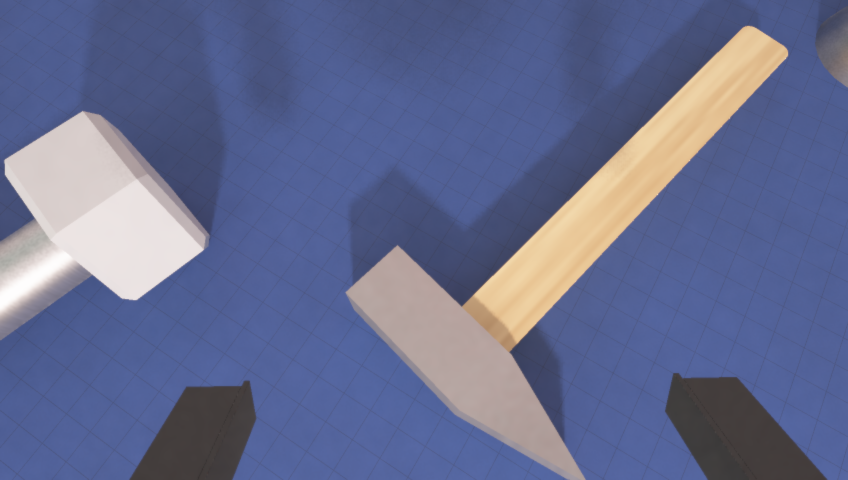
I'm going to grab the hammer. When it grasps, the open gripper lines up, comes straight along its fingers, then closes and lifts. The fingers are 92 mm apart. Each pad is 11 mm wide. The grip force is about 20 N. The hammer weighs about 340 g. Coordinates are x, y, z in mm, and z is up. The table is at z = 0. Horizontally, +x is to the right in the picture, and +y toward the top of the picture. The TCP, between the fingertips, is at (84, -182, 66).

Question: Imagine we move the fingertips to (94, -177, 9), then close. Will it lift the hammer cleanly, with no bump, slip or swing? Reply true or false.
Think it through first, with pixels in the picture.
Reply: Open fingertips: (336, 396) and (617, 391)
Their height above the table: 9 mm
Way in: clear.
The fingers overlap it by 25 mm from their tips.
Width at the pads: 38 mm
Once gripped, the pads press on it about 15° from head-on.
Weight: about 340 g
Center of mass: (473, 331)
The pads can hold that.
Answer: true

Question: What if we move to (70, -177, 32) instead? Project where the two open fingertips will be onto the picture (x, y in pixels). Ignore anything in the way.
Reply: (241, 388) and (562, 383)
